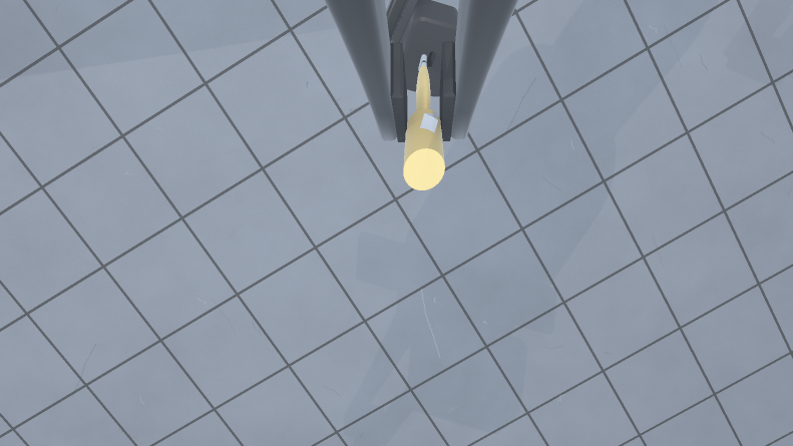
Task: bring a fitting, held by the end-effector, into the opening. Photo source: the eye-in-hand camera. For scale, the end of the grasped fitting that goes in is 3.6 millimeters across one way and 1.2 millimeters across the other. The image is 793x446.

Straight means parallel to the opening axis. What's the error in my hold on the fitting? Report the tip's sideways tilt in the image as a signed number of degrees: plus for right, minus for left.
2°
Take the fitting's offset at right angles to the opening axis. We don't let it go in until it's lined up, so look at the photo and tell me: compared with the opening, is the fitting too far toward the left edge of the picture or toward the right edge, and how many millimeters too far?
Toward the left edge, 2 mm
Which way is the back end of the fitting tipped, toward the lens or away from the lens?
Away from the lens
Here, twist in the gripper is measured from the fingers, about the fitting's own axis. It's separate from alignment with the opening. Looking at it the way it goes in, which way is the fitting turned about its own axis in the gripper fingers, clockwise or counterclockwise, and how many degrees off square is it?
16° clockwise
